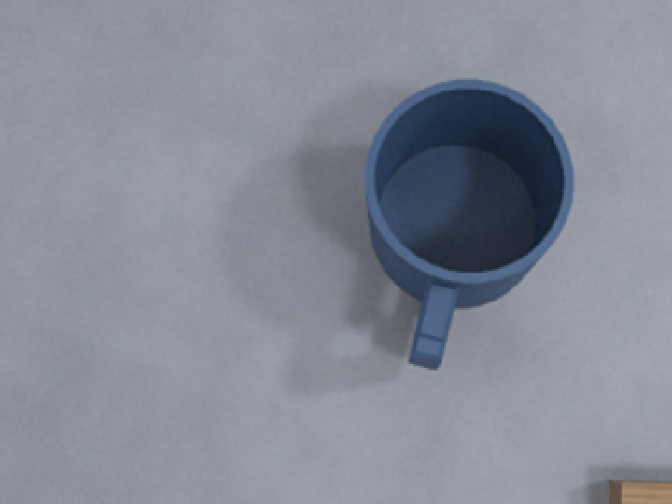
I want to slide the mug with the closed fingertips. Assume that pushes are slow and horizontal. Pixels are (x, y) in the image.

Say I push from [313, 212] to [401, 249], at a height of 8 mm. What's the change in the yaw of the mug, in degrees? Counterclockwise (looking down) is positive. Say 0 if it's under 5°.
17
